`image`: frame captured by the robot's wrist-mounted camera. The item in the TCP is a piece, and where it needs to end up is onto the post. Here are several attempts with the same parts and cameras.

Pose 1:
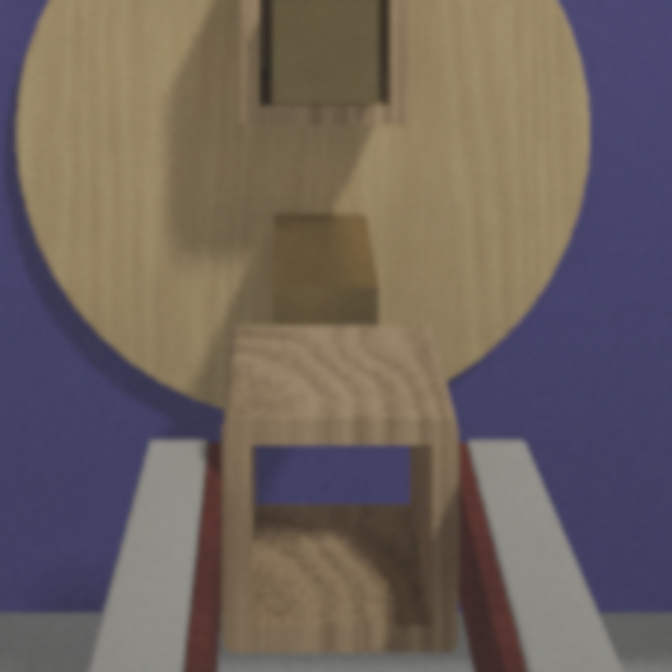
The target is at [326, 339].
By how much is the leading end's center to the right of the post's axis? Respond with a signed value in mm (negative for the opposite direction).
0.0
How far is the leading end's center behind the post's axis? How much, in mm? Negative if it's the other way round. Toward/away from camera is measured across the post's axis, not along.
0.0

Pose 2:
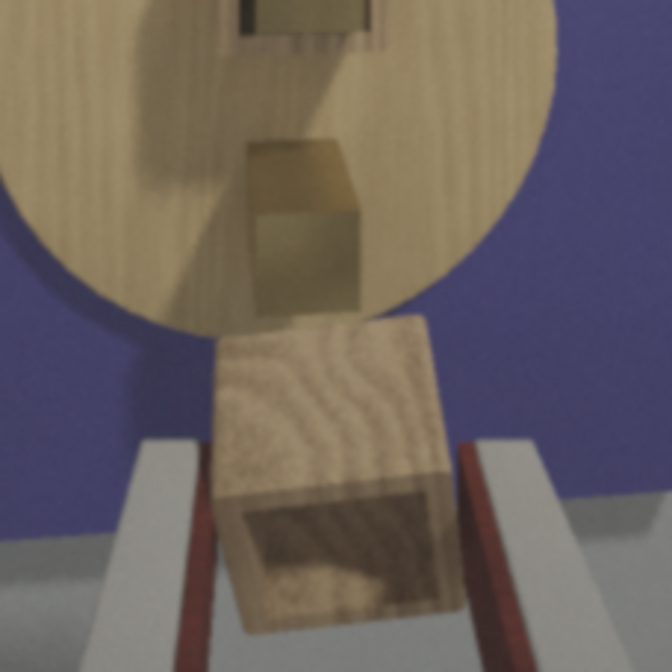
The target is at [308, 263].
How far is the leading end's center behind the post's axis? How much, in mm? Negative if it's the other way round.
6.0

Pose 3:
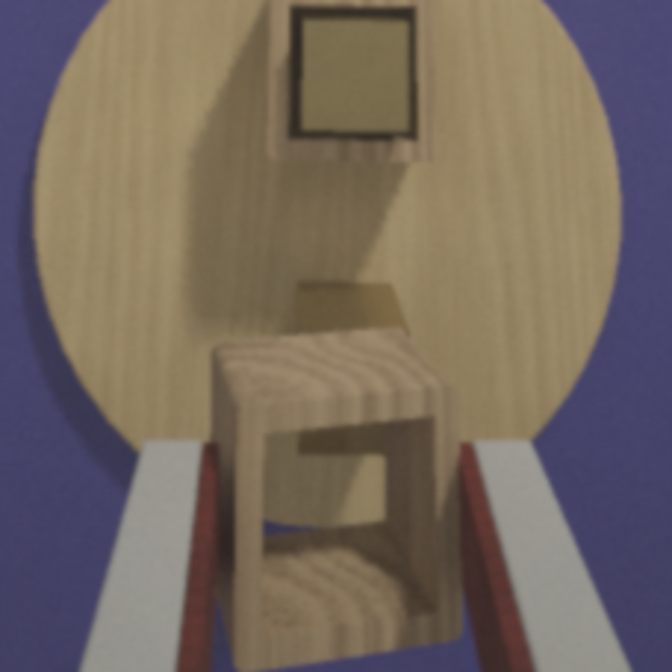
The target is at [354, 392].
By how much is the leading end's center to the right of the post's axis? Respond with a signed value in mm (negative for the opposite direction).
-7.9
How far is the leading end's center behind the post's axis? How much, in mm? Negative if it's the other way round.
0.8

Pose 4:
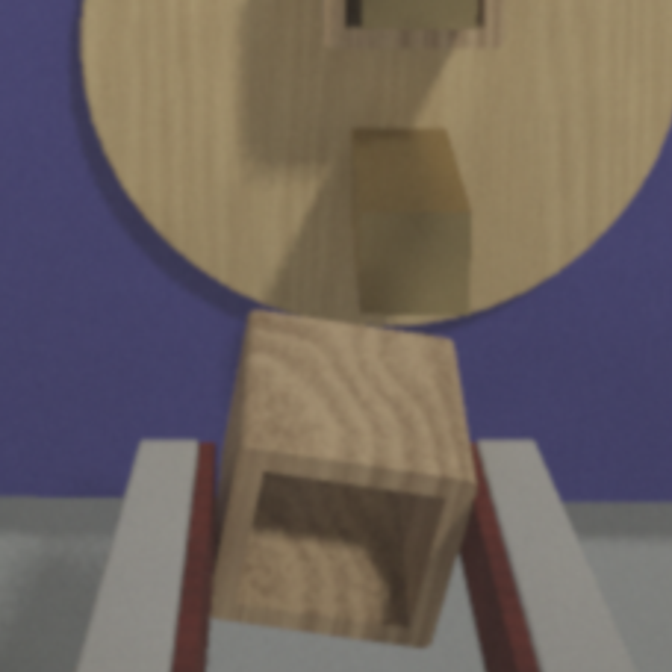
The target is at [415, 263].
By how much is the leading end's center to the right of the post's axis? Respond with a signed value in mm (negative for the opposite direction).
-15.2
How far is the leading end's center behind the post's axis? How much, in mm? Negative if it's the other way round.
8.5

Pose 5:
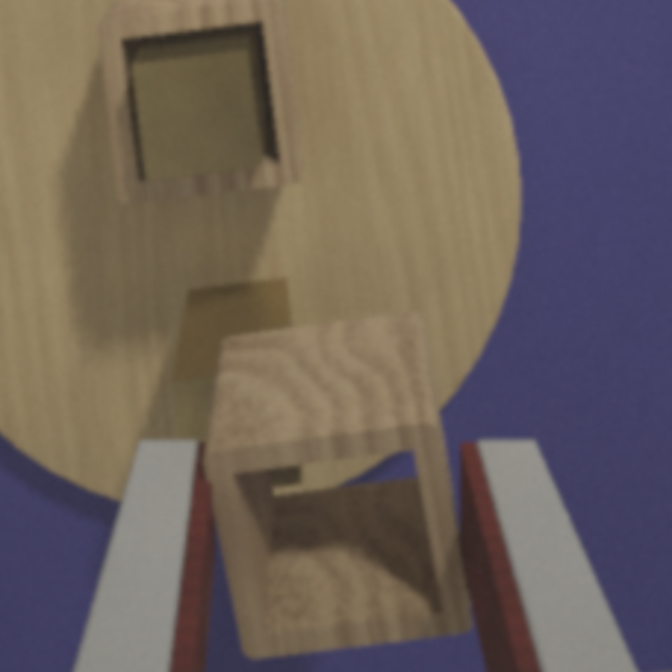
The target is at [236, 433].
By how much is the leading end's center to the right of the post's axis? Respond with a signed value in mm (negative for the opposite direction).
15.3
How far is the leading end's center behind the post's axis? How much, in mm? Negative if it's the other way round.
-6.5

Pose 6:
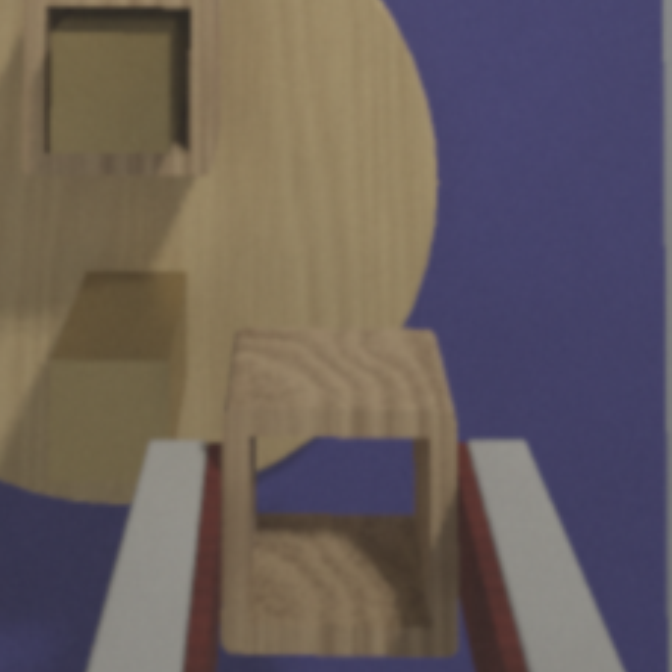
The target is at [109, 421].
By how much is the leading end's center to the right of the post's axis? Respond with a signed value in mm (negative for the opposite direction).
34.1

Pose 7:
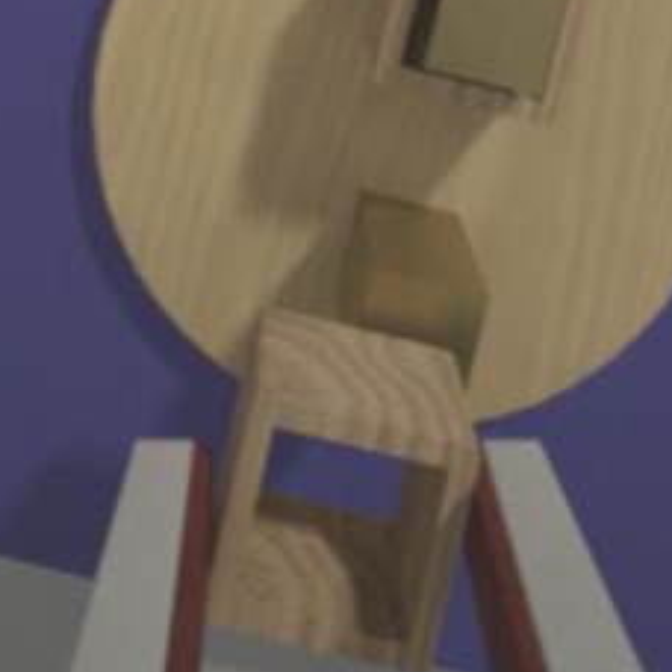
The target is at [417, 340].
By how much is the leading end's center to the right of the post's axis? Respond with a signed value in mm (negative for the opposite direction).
-14.2
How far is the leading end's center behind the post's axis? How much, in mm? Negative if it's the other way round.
9.6

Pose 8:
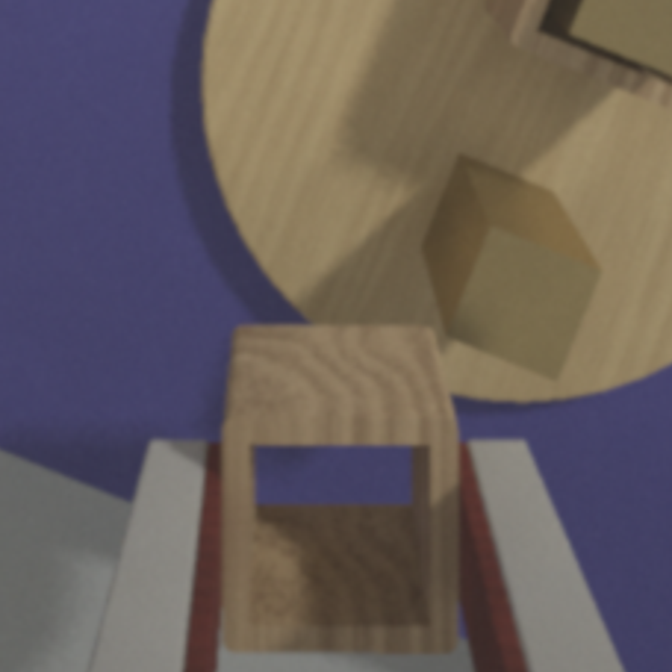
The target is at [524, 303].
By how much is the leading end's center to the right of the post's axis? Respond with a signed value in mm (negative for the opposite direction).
-32.3
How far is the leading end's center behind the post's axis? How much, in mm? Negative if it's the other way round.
10.2
